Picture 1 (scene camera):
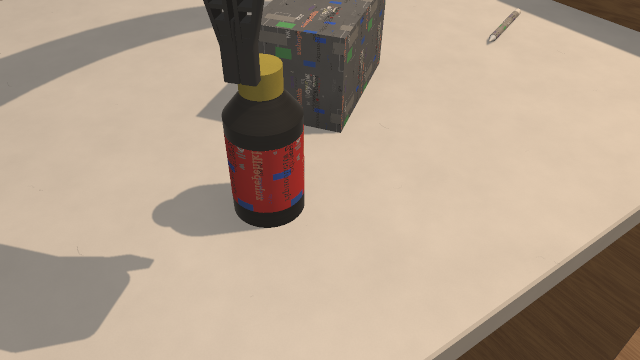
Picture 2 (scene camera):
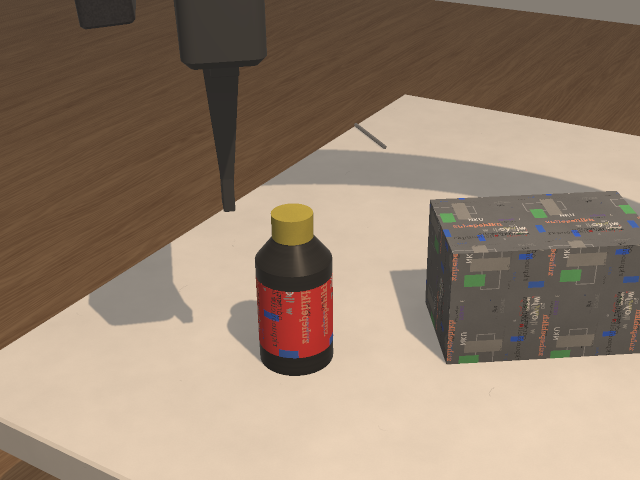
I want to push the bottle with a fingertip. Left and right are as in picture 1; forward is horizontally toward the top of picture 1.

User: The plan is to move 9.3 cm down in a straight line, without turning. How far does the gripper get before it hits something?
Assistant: All the way
